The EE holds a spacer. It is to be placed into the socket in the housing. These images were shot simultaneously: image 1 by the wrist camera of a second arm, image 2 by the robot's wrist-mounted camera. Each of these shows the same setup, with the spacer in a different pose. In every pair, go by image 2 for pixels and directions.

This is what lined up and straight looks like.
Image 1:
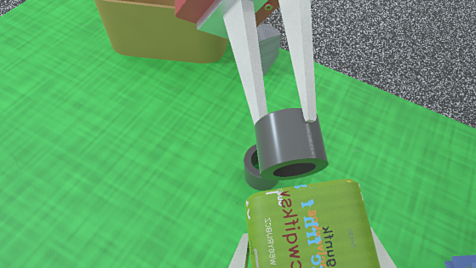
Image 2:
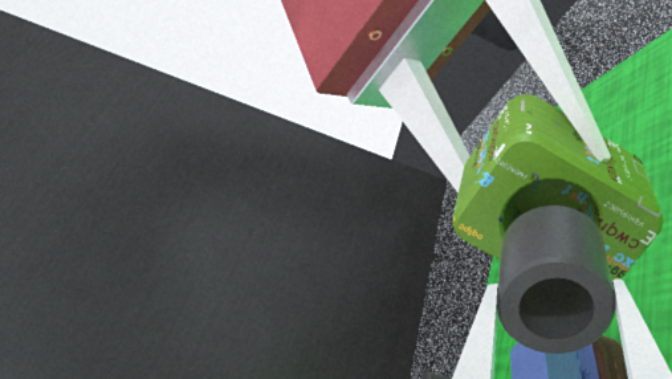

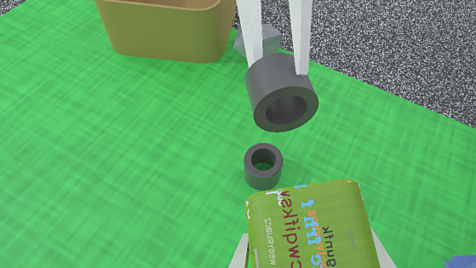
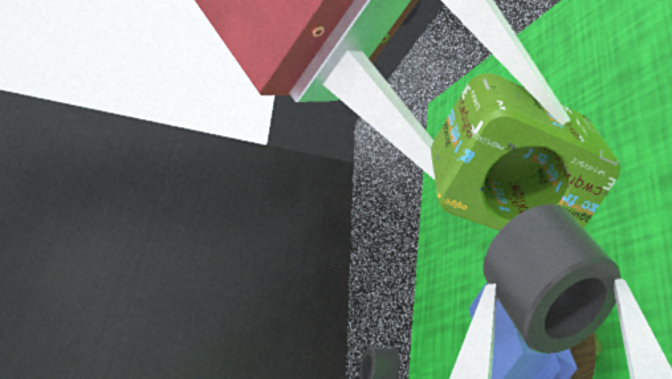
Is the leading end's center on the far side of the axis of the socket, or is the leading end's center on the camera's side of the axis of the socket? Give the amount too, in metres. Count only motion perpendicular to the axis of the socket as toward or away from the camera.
camera's side, 0.0064 m
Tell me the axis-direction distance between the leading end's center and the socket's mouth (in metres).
0.0330 m

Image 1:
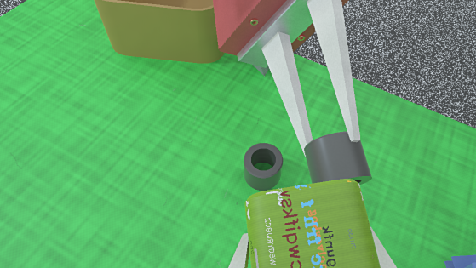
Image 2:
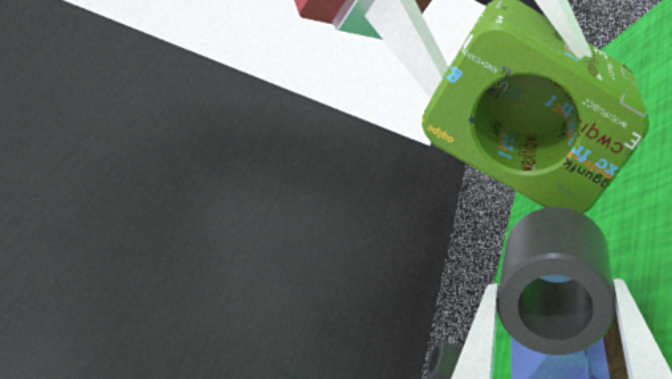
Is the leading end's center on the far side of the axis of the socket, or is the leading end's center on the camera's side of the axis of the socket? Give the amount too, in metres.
far side, 0.0318 m
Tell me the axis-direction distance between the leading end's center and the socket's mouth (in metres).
0.0080 m

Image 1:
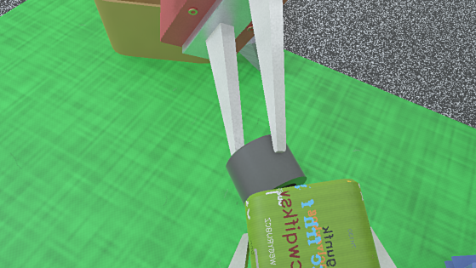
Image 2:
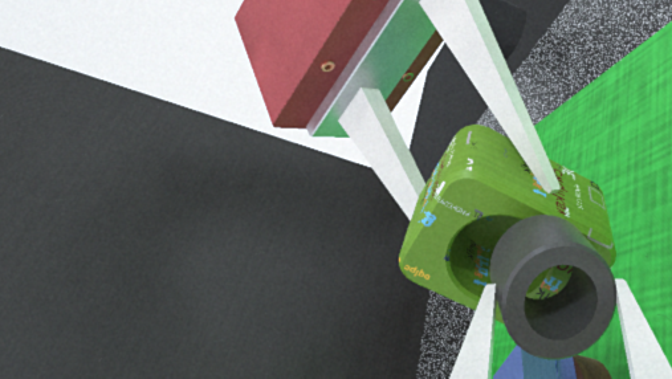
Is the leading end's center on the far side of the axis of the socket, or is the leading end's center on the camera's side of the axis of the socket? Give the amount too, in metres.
camera's side, 0.0024 m
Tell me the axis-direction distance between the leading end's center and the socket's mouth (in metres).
0.0047 m
